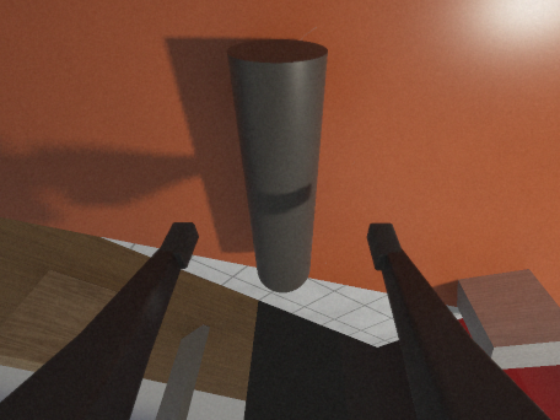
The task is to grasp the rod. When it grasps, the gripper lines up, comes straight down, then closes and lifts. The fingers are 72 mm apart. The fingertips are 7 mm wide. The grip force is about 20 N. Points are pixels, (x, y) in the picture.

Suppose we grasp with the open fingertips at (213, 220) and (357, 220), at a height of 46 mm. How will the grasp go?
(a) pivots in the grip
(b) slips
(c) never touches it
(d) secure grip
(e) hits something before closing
c
